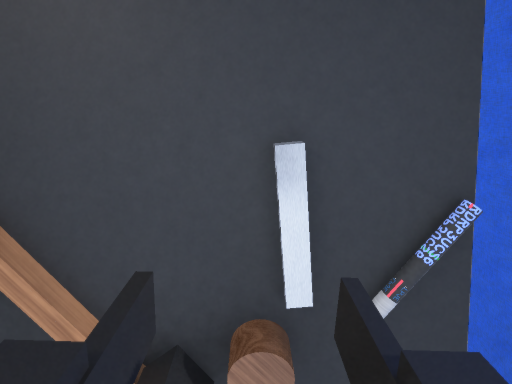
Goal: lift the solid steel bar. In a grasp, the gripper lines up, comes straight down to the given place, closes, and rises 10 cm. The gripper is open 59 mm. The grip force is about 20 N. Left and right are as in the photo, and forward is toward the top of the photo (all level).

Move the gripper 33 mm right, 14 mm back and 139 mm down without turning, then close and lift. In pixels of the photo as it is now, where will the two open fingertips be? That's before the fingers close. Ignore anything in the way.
[255, 211] and [332, 213]

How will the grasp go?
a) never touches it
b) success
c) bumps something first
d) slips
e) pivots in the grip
a
